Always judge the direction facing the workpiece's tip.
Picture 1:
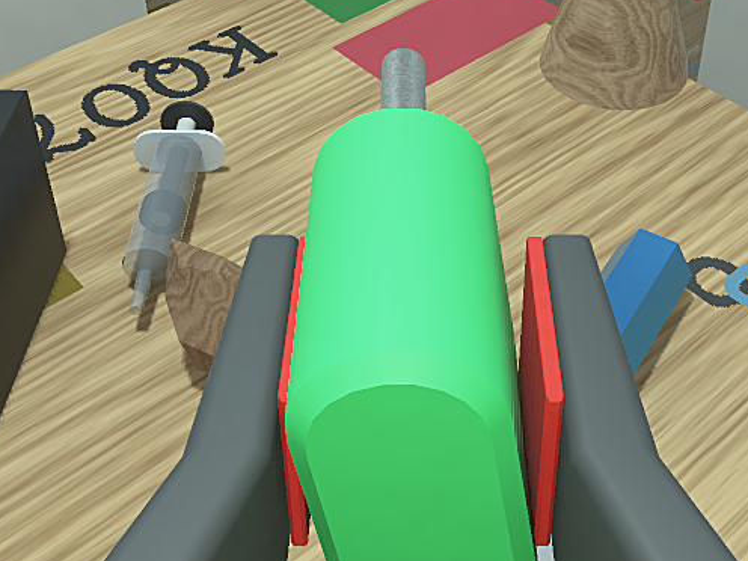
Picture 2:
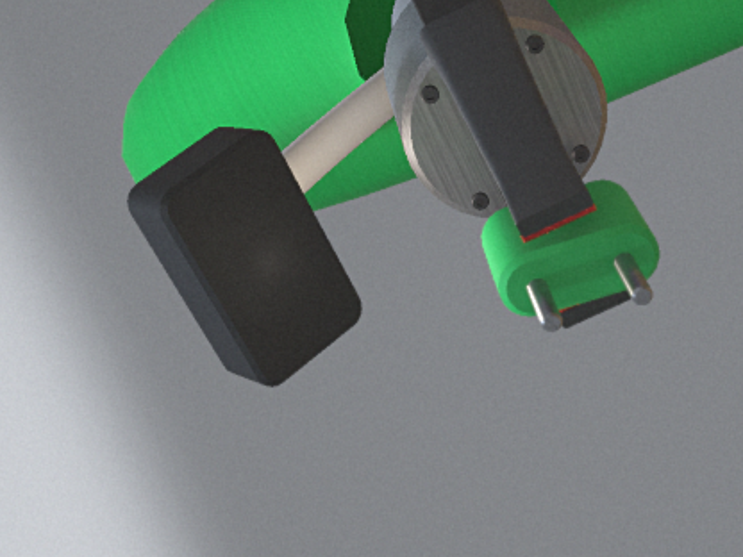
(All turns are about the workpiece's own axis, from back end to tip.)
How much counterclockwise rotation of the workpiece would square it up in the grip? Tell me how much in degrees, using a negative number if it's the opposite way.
9
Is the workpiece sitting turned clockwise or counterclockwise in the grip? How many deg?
clockwise, 9°
